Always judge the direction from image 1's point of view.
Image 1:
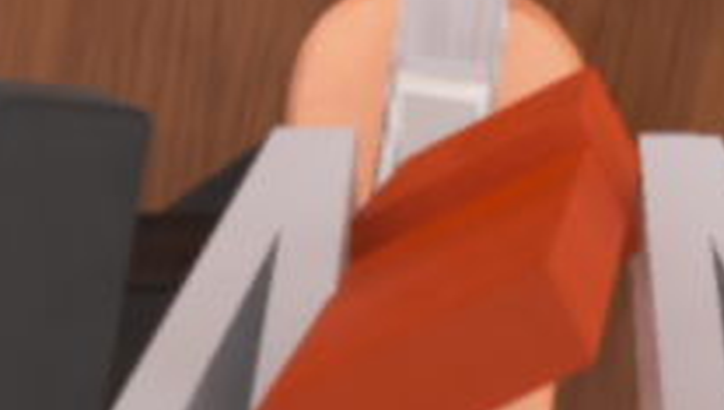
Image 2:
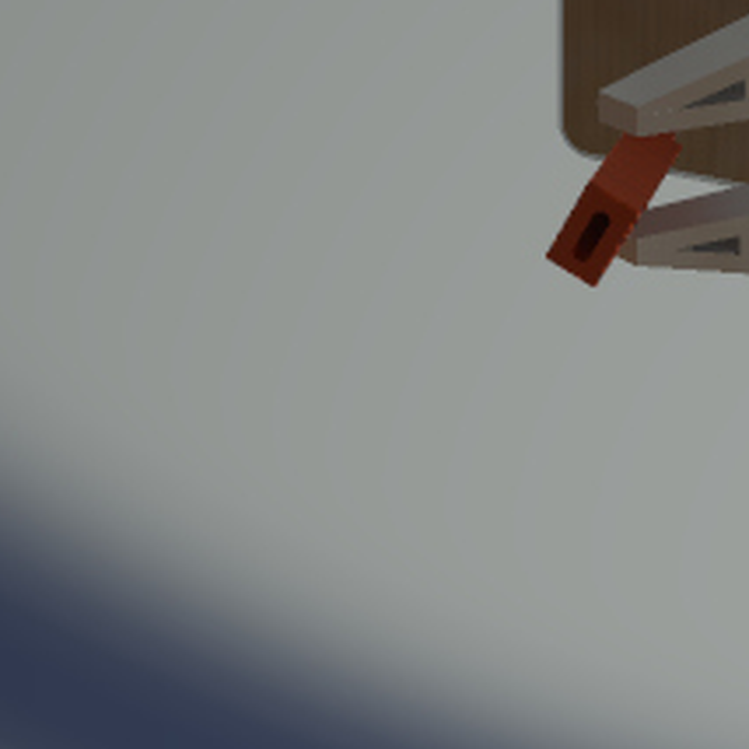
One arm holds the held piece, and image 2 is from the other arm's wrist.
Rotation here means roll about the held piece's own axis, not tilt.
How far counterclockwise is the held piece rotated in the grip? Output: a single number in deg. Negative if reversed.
28
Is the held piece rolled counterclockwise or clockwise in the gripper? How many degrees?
28° counterclockwise
